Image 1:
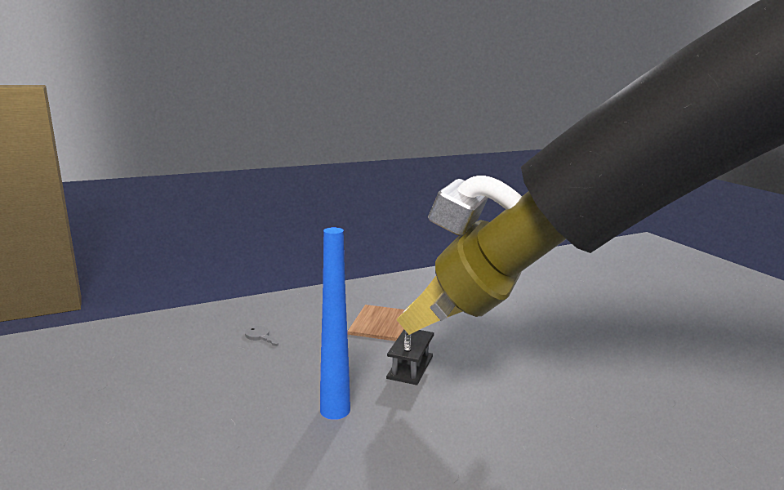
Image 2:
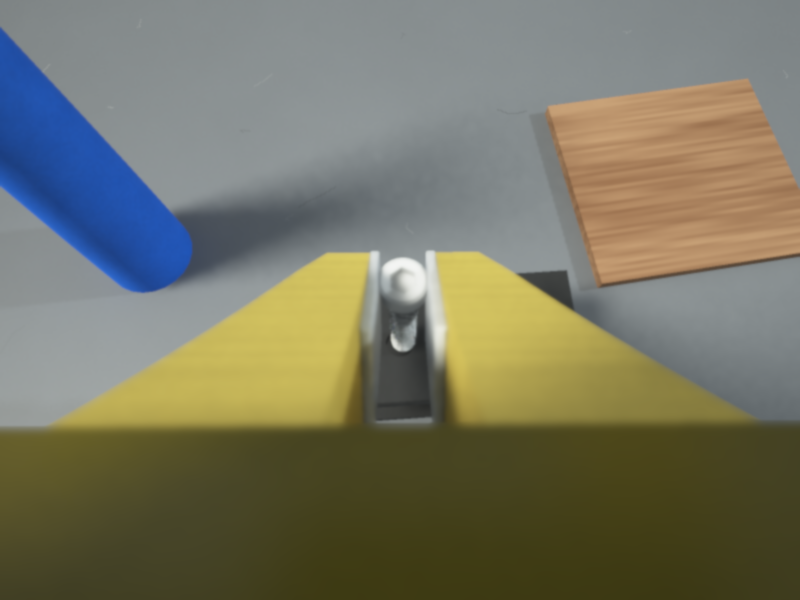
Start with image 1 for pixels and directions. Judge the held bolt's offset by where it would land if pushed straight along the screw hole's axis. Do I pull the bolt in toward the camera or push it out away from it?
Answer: Pull it in toward the camera, 1 mm.
